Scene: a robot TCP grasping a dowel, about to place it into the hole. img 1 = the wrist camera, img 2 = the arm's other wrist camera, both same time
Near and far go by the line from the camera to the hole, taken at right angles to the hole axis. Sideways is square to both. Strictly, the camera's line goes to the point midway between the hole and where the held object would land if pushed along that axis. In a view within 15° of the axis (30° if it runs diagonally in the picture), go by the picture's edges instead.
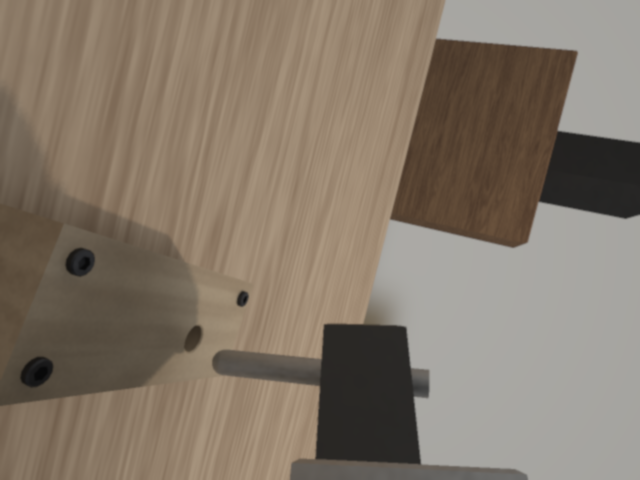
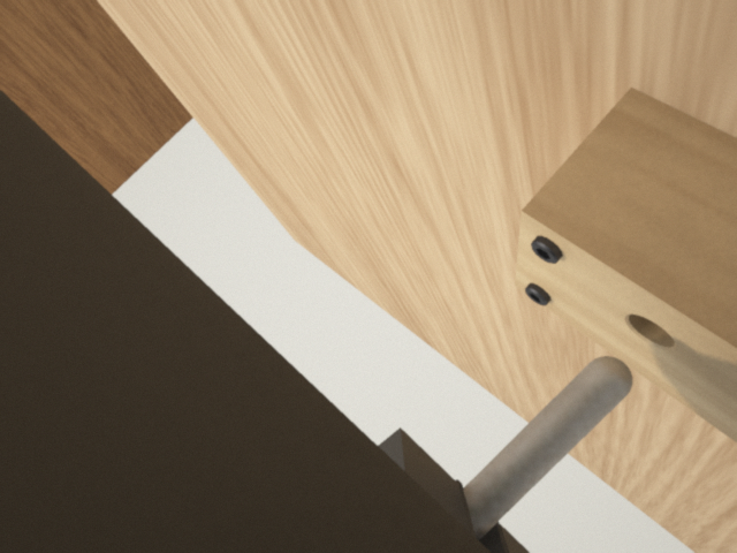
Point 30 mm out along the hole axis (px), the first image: (294, 377)
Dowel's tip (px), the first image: (213, 361)
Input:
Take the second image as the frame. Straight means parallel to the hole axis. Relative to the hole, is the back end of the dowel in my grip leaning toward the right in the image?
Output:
No
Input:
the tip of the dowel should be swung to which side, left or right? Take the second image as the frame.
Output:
left
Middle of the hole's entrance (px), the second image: (649, 332)
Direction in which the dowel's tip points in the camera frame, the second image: [0.68, -0.73, -0.09]
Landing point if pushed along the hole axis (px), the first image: (190, 351)
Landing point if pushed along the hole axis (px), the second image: (654, 324)
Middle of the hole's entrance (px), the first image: (194, 339)
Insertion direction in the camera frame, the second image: [0.67, -0.72, 0.15]
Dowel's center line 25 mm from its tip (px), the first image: (306, 370)
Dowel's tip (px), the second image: (624, 363)
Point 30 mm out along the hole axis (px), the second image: (524, 488)
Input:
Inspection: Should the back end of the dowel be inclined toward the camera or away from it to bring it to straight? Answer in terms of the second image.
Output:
The back end should be inclined 13° toward the camera.
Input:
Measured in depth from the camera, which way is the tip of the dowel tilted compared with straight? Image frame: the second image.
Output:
Toward the camera
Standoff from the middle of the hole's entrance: 7 mm
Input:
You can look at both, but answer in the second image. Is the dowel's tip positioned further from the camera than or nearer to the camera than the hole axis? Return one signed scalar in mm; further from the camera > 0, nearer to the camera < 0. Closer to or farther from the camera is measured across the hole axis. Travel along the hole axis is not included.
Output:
-4
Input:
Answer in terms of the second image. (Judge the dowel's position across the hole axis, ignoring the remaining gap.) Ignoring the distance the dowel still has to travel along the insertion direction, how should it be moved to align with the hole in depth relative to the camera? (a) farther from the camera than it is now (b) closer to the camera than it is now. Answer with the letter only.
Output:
a
